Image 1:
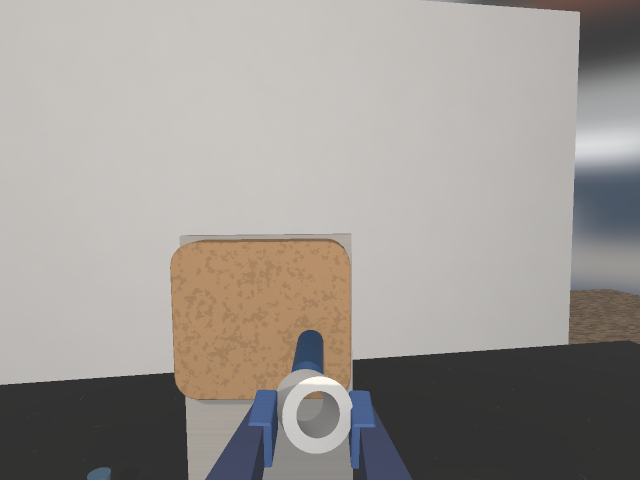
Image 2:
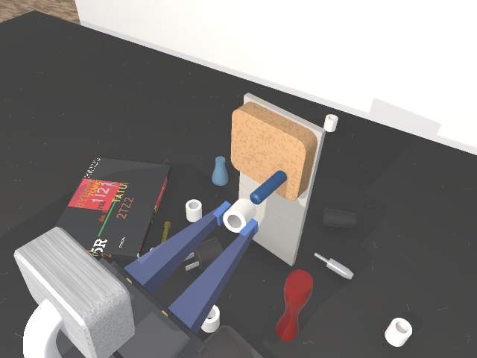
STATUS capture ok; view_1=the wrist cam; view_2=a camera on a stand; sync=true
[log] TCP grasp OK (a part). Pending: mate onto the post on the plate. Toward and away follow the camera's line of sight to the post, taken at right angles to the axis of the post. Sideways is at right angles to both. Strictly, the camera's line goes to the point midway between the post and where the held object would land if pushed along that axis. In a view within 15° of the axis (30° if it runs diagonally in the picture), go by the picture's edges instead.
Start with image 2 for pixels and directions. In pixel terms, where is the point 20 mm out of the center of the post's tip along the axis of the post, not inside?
[237, 214]
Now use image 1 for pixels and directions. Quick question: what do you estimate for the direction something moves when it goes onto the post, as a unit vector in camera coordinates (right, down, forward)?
[0.01, -0.08, 1.00]
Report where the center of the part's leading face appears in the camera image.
[304, 401]
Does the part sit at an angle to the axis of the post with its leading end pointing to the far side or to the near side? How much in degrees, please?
17.3° to the far side
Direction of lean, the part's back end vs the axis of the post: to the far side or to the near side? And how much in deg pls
17.3° to the near side
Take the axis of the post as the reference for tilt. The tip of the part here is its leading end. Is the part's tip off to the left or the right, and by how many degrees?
The left, 11.0°
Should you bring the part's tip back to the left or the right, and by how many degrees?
The right, 11.0°
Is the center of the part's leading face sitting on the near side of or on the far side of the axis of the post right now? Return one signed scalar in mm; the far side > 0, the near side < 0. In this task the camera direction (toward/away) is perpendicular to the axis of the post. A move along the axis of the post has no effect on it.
2.7
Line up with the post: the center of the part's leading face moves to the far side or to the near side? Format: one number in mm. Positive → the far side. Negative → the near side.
-2.7
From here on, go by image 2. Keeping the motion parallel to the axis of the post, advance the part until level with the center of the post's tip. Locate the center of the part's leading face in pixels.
[253, 202]
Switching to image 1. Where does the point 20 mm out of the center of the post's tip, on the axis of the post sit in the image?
[303, 408]
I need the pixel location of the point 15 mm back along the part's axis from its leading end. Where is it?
[314, 410]
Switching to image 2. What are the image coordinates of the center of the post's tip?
[253, 200]
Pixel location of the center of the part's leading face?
[245, 209]
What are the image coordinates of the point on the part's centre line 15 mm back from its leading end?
[237, 218]
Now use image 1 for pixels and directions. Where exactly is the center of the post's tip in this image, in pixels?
[306, 379]
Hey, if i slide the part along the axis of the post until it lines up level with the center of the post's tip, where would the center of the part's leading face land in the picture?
[306, 387]
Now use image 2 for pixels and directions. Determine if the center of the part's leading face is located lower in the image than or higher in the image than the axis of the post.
Lower
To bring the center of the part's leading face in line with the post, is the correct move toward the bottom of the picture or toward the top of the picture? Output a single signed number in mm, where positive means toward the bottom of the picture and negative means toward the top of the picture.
-1.1
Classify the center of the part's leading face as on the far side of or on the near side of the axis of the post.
Far side
